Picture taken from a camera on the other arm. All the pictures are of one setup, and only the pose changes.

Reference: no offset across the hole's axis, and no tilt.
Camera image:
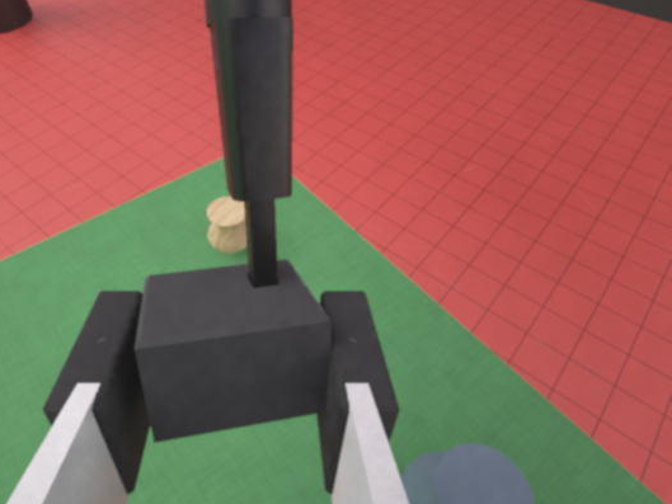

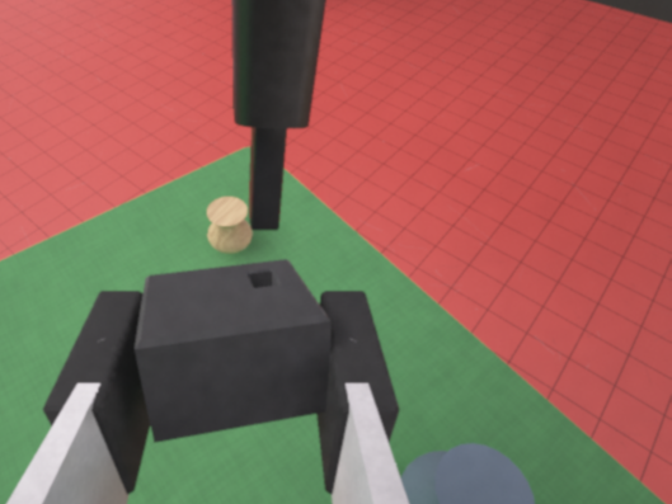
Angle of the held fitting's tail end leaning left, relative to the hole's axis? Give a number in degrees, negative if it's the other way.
-6

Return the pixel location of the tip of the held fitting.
(263, 220)

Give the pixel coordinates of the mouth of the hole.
(263, 277)

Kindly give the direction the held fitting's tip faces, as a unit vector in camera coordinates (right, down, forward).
[-0.06, 0.82, 0.57]

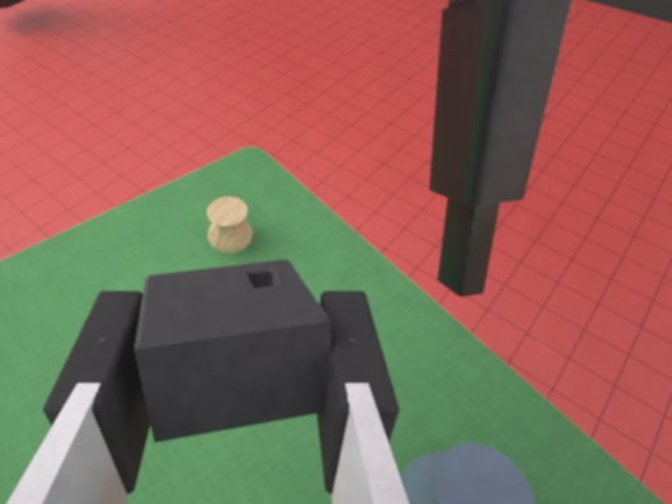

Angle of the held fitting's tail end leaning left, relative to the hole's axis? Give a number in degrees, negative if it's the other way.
1

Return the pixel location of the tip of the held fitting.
(459, 287)

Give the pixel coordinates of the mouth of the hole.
(263, 277)

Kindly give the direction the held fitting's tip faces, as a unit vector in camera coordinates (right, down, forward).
[0.06, 0.90, 0.43]

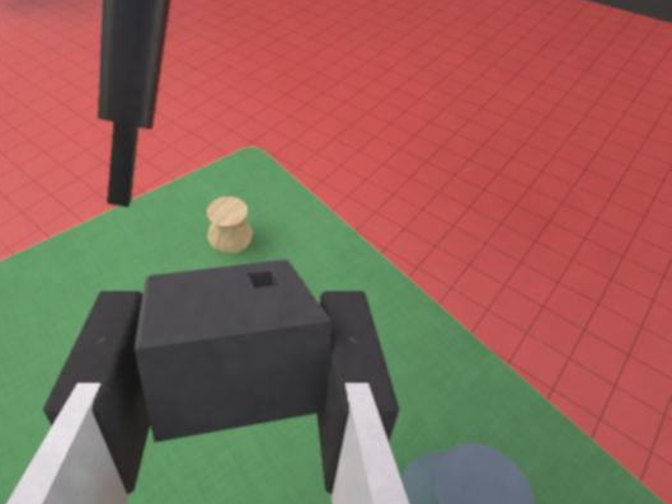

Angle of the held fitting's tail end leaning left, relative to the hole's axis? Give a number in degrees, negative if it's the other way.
-15

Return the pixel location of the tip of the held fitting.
(119, 202)

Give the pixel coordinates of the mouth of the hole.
(263, 277)

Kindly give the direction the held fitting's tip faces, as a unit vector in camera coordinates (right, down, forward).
[-0.21, 0.91, 0.36]

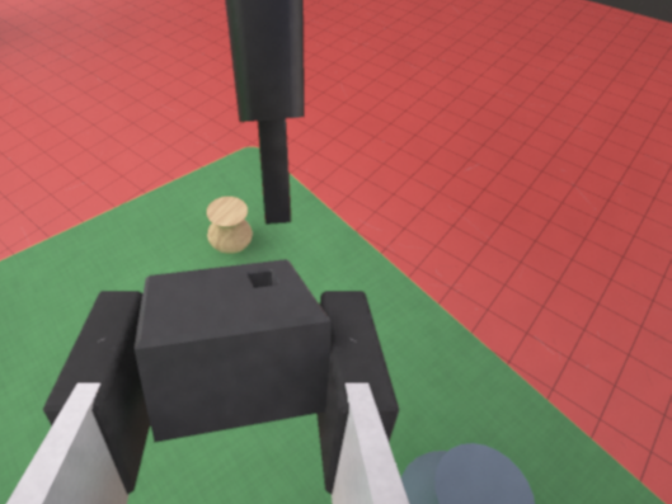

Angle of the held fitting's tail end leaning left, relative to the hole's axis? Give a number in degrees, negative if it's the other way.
2

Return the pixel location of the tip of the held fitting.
(277, 218)

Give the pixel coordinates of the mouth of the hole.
(263, 277)

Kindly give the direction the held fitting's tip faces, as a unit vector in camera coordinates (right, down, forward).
[0.07, 0.92, 0.39]

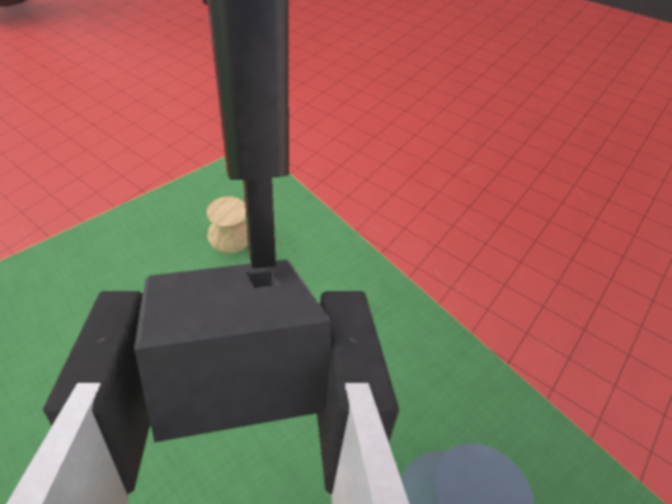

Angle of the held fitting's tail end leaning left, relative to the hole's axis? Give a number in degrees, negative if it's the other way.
0

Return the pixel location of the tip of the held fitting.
(262, 261)

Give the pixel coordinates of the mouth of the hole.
(263, 277)

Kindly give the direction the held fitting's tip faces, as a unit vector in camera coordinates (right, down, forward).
[0.05, 0.91, 0.41]

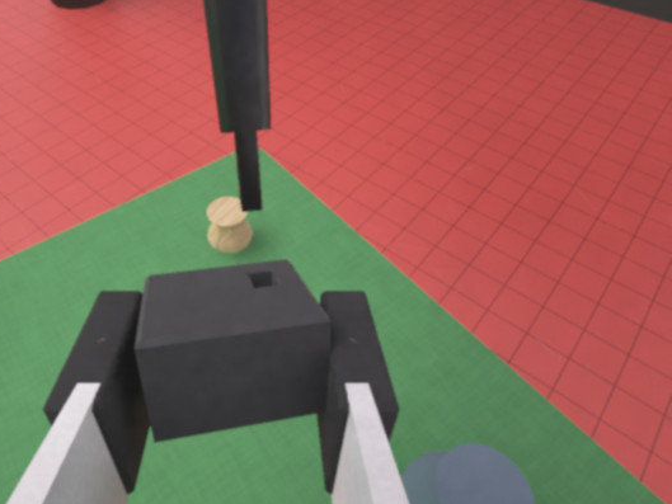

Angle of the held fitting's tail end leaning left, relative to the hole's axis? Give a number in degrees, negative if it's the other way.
1

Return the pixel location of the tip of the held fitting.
(251, 206)

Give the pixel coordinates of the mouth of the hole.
(263, 277)

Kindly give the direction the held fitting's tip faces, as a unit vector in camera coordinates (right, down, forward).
[0.07, 0.90, 0.44]

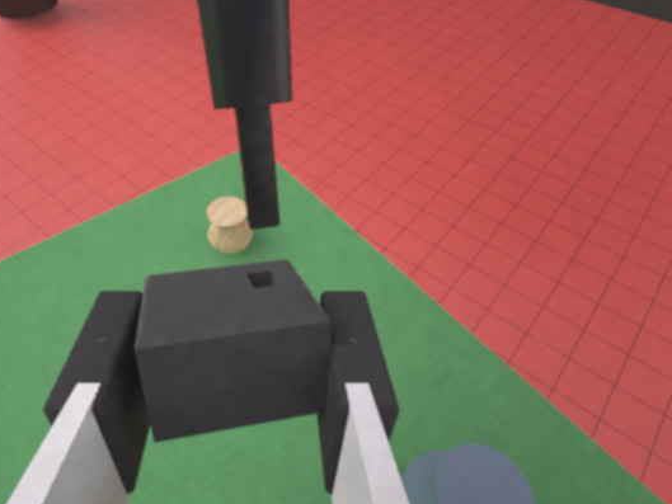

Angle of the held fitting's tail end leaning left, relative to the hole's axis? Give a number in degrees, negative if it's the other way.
3

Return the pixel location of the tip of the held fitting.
(262, 221)

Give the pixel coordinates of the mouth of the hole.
(263, 277)

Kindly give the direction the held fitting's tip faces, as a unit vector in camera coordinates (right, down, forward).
[0.09, 0.90, 0.42]
